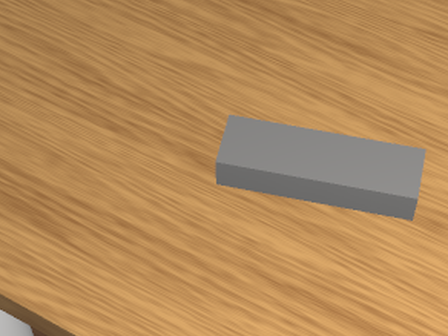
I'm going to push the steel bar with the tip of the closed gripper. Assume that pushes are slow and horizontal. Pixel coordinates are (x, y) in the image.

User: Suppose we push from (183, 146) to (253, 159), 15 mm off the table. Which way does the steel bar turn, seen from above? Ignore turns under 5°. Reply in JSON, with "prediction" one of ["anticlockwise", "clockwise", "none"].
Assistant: {"prediction": "none"}

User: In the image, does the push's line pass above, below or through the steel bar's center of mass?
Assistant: Through it
